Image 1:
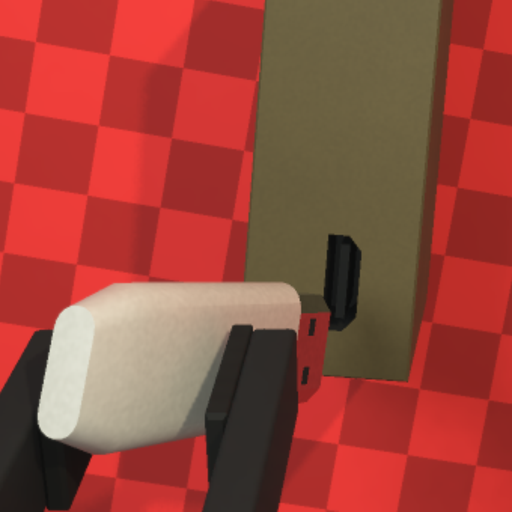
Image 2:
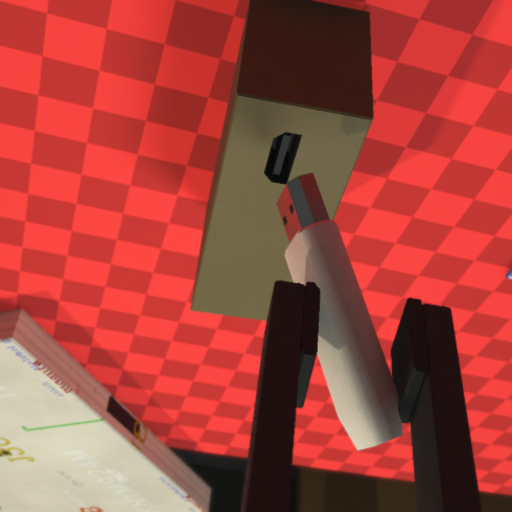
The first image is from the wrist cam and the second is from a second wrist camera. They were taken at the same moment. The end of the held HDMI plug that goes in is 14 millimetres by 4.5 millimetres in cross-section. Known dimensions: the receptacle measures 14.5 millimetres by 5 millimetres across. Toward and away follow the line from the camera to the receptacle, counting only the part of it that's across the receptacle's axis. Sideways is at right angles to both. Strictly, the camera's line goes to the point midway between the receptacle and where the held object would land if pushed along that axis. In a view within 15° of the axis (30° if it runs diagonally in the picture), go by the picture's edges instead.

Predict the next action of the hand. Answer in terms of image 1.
Tilt the held HDMI plug's rear end 29° right and 10° away from the camera, pivoting on its tip. Twist it 3° clockwise, as seen from its rear end. Shift the held HDMI plug 5.1 mm towards the camera. Then slide it straight in.
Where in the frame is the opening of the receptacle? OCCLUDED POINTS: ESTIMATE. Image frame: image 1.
(341, 283)
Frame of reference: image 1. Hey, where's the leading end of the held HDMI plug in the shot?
(312, 347)
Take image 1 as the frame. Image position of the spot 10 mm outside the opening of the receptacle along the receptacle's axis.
(330, 310)
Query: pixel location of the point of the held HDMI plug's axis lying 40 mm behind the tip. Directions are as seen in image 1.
(98, 368)
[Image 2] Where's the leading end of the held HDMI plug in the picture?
(292, 189)
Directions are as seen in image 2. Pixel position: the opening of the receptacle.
(281, 158)
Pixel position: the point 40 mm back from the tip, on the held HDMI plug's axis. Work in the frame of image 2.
(370, 415)
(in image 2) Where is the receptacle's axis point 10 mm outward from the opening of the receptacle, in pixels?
(278, 198)
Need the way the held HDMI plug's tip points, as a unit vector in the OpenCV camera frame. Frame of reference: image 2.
[-0.33, -0.88, 0.33]
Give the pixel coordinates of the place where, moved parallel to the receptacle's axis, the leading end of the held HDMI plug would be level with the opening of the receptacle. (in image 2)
(295, 143)
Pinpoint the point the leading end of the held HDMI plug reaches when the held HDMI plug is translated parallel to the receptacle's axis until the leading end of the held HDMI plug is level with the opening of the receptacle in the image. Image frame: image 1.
(327, 314)
